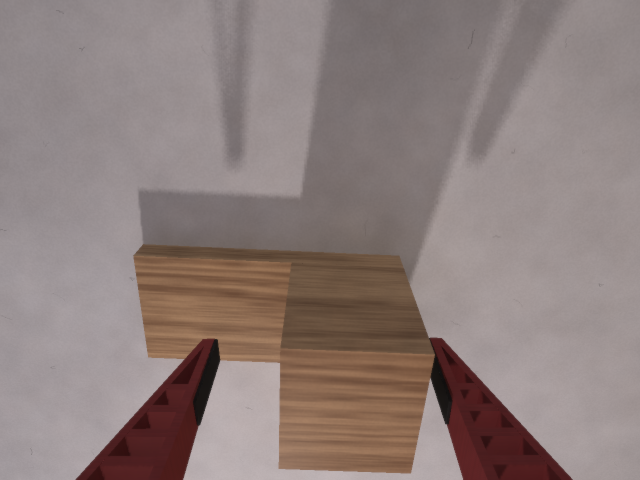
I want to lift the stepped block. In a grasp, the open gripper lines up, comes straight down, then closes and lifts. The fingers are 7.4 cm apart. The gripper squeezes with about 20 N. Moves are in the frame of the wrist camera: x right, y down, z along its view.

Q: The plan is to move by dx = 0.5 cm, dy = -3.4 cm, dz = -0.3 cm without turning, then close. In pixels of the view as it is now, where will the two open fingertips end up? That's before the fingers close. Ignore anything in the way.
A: (232, 255) and (442, 254)

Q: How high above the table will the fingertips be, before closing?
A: 1.7 cm

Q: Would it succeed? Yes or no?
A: No
